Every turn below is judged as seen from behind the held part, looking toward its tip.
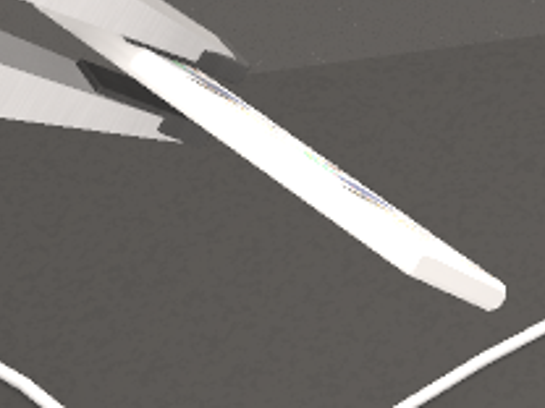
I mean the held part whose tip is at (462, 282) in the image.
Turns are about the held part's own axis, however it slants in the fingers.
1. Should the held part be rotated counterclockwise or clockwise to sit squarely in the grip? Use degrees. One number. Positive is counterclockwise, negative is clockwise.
-10
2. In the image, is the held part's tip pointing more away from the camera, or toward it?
toward
